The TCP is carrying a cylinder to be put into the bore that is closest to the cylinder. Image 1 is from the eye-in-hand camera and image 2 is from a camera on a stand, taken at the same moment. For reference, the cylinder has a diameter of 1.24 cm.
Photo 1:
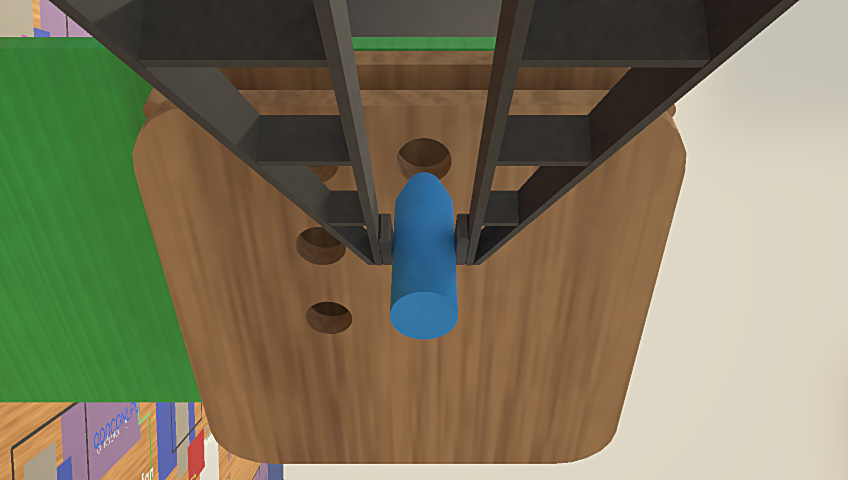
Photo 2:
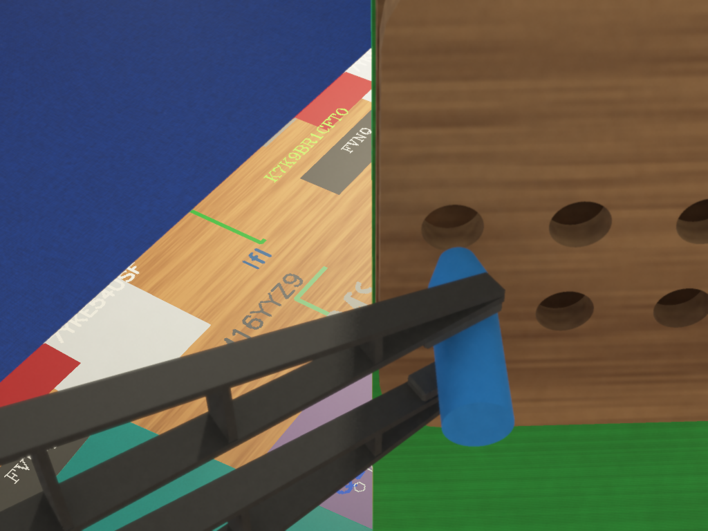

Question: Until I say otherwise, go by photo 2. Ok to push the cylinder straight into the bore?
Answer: Yes. It's lined up and straight, so guide it straight in.
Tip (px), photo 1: [424, 185]
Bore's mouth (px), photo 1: [423, 161]
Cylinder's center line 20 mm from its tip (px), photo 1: [424, 245]
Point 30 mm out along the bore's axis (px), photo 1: [423, 247]
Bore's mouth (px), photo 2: [452, 228]
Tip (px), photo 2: [457, 260]
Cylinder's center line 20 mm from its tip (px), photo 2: [466, 337]
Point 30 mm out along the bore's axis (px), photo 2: [466, 340]
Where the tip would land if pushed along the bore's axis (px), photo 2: [452, 228]
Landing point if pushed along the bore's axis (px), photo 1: [424, 161]

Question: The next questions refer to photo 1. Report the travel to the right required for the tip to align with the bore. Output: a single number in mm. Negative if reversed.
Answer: 0.0
